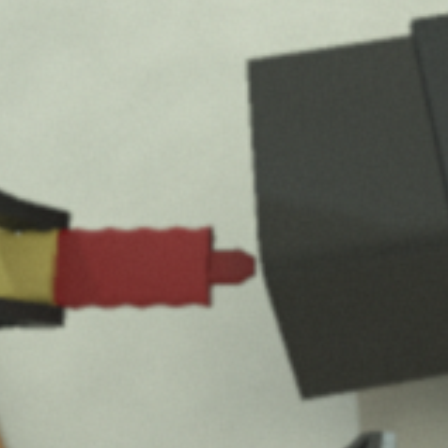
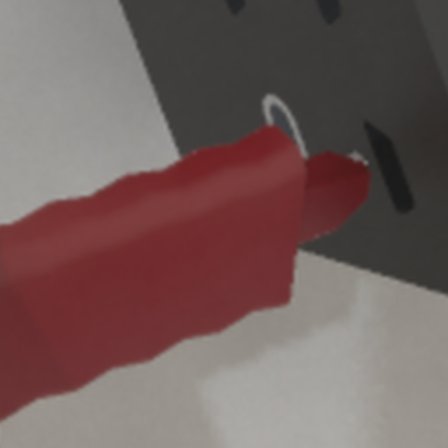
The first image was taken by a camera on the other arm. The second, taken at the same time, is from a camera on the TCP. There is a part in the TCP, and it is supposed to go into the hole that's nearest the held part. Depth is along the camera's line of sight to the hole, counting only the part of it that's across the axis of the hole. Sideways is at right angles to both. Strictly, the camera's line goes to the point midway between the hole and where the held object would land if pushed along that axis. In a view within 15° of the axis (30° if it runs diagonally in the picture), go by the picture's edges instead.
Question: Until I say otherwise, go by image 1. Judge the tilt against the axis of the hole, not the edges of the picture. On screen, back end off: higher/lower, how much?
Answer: Higher, 9°
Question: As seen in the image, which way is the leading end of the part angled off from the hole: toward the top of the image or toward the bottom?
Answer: bottom
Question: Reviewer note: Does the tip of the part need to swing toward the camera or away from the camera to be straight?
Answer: The tip needs to swing 4° away from the camera.
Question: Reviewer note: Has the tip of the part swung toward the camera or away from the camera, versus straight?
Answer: The tip has swung 4° toward the camera.
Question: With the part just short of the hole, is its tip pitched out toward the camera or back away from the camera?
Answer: Out toward the camera
